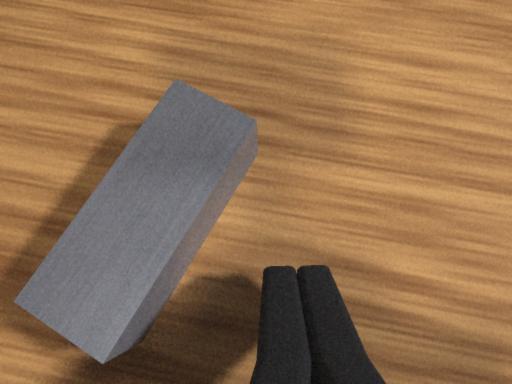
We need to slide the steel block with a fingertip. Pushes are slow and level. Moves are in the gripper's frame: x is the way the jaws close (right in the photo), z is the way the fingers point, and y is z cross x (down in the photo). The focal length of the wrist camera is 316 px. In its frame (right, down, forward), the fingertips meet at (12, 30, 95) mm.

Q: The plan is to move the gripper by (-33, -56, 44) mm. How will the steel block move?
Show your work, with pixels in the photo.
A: The push goes from (295, 293) to (192, 86).
In the photo, it goes mostly up.
The center of mass is at (158, 213).
The push's line passes right of the center of mass.
Pushing up, right of the center of mass, turns it counterclockwise.
Answer: It slides, and turns counterclockwise by about 40° (seen from above).
